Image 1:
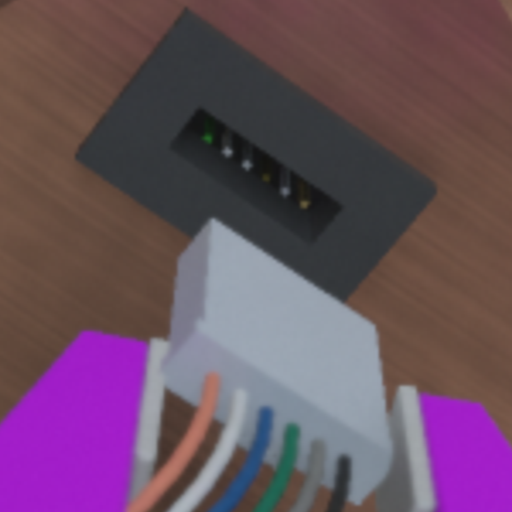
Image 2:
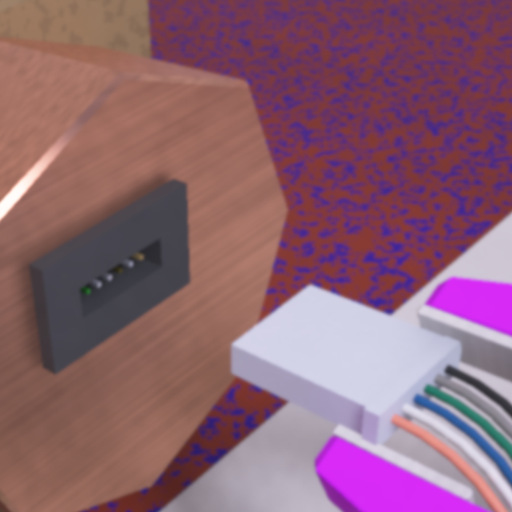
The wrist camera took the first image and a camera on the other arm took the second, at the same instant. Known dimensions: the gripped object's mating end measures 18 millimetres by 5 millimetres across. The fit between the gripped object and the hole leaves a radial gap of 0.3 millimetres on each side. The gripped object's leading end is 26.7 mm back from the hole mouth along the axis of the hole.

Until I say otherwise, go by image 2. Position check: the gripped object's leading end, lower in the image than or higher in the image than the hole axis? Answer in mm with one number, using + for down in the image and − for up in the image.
-2.2
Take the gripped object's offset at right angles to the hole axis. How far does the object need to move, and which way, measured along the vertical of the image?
2.2 mm toward the bottom
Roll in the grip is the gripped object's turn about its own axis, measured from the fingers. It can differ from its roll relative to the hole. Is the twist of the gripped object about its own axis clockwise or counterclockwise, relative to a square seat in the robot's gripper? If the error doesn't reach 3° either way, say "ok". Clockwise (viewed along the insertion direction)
Clockwise
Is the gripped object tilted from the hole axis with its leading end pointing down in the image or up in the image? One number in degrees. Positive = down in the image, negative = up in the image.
0.1
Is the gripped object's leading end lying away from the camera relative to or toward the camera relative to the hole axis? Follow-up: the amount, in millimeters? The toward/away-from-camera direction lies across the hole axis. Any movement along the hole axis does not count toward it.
Away, 0.3 mm
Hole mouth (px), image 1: [256, 177]
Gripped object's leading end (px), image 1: [277, 291]
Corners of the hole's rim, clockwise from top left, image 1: [199, 106], [344, 206], [311, 245], [167, 147]
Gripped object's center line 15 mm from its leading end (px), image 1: [278, 374]
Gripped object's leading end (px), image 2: [270, 327]
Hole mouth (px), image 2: [122, 277]
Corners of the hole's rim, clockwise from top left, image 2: [79, 288], [160, 237], [162, 266], [82, 318]
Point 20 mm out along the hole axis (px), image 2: [224, 323]
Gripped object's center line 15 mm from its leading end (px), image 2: [367, 369]
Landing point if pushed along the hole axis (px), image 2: [128, 265]
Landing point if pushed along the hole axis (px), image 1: [277, 176]
